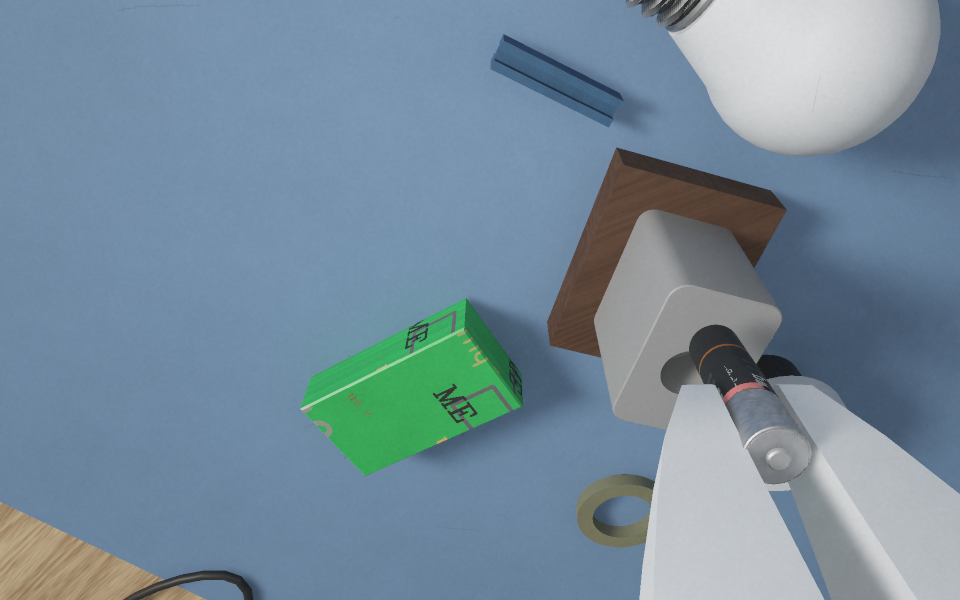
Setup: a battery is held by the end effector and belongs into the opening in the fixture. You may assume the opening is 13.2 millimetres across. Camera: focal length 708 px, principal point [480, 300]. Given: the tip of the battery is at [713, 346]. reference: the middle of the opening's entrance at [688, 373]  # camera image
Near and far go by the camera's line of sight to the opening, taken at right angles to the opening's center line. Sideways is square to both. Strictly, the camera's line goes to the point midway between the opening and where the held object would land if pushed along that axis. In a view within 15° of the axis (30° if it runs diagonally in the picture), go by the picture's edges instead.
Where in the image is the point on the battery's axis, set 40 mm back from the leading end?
[769, 443]
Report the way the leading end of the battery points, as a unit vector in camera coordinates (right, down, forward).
[0.08, -0.33, 0.94]
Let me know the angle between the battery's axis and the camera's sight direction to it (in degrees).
26 degrees
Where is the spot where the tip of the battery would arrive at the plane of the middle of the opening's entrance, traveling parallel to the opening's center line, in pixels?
[702, 320]
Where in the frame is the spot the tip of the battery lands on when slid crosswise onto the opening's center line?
[698, 400]
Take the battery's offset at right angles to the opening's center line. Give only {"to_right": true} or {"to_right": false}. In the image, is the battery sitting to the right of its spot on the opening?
{"to_right": true}
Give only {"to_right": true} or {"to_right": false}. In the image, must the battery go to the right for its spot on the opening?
{"to_right": false}
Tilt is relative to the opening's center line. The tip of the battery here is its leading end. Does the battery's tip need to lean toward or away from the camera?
It needs to lean toward the camera.
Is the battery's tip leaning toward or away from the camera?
It's leaning away from the camera.
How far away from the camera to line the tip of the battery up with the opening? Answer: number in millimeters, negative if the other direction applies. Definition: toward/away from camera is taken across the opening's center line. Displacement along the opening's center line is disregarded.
13.3
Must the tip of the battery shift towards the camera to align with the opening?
no
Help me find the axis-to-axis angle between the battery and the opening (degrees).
14 degrees
